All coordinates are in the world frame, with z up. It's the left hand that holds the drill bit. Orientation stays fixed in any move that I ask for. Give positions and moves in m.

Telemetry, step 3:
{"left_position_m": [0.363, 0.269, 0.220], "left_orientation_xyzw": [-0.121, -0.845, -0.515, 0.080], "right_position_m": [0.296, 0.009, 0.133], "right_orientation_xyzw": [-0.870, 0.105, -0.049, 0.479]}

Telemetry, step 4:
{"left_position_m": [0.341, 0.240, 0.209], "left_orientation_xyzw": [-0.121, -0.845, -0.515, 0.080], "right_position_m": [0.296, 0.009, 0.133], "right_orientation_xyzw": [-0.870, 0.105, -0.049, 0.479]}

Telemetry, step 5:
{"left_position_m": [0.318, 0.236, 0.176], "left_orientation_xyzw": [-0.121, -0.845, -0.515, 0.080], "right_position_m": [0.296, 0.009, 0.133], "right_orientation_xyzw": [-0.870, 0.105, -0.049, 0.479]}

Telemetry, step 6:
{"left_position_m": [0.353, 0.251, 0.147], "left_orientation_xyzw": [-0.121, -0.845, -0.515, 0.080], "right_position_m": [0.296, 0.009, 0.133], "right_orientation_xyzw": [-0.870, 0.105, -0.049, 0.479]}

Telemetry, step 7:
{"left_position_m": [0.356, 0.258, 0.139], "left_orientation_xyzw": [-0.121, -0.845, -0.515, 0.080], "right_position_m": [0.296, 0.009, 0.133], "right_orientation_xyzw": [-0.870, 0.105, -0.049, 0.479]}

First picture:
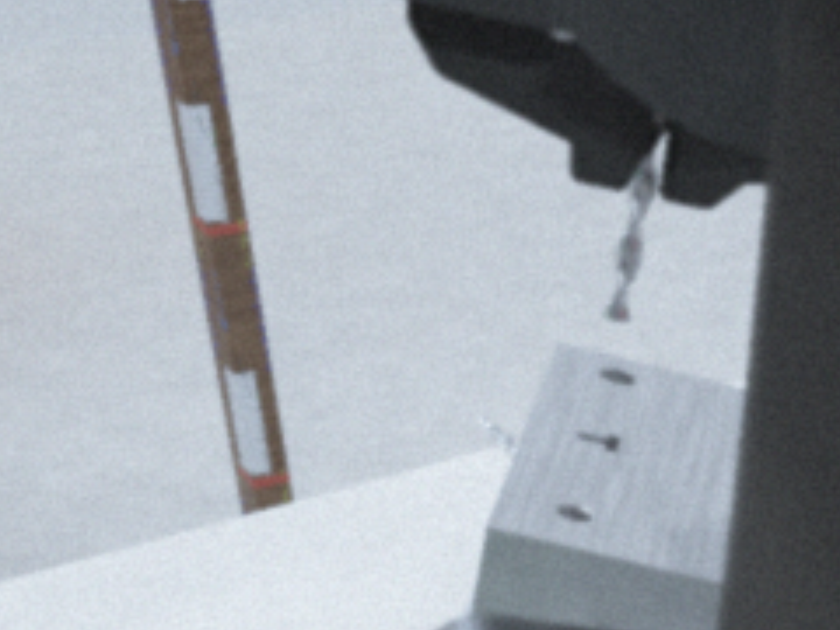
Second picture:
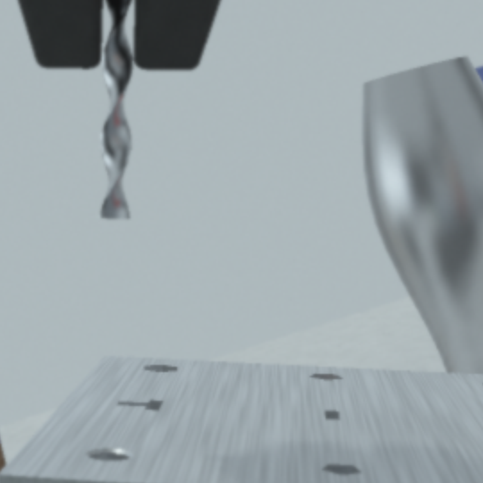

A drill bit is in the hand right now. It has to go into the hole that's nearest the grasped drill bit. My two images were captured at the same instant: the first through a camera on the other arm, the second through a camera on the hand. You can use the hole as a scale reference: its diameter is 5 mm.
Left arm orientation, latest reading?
[-0.121, -0.845, -0.515, 0.080]
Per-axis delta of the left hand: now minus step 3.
[-0.007, -0.011, -0.081]
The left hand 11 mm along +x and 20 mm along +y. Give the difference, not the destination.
[0.011, 0.020, 0.000]
